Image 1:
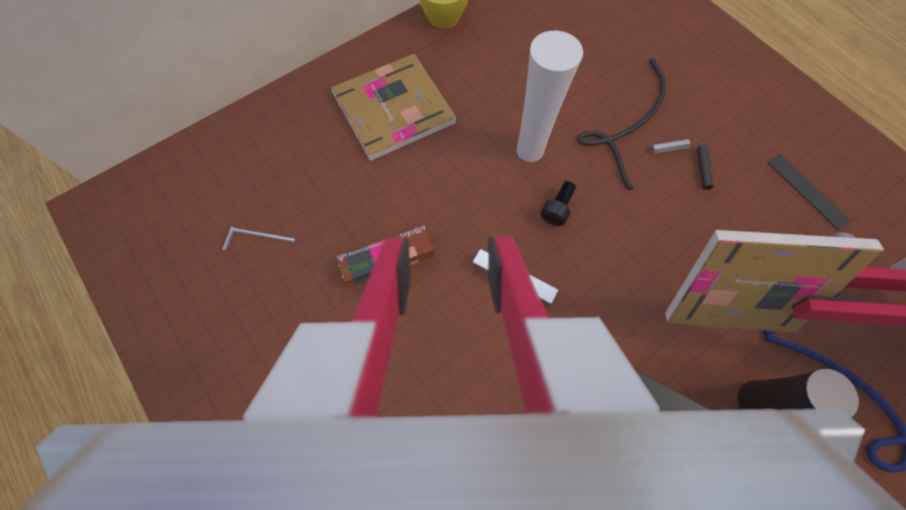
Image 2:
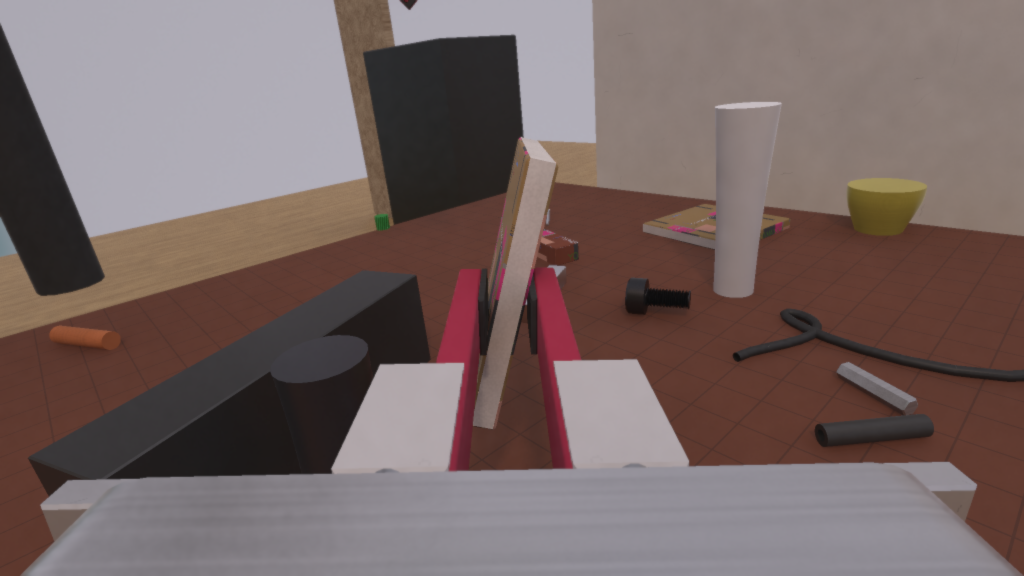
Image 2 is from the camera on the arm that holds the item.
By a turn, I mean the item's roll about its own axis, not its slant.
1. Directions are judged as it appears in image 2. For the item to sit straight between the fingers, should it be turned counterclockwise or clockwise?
counterclockwise

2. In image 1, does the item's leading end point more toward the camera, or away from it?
toward

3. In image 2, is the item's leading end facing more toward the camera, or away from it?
away
